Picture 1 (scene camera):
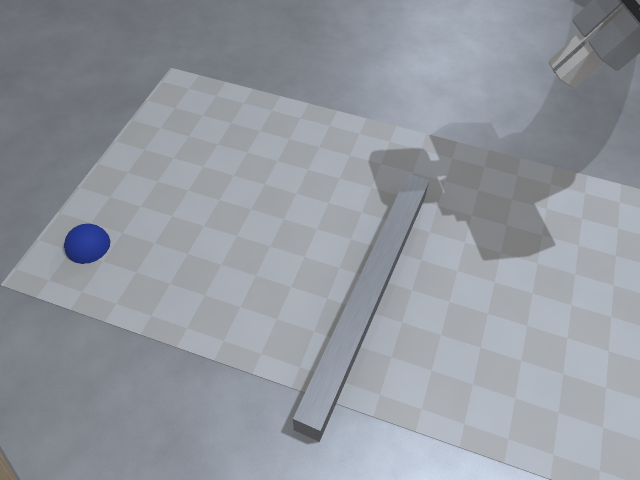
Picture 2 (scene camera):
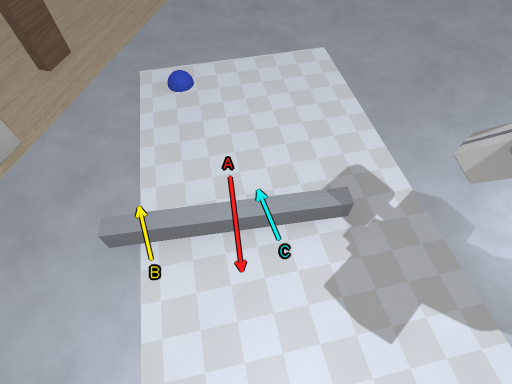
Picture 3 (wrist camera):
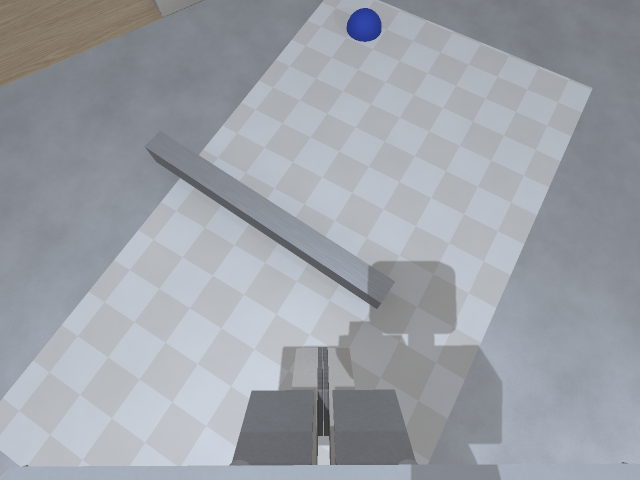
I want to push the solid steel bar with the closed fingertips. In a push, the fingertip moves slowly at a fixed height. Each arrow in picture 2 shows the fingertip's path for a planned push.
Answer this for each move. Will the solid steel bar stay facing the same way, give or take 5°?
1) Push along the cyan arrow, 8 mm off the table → No.
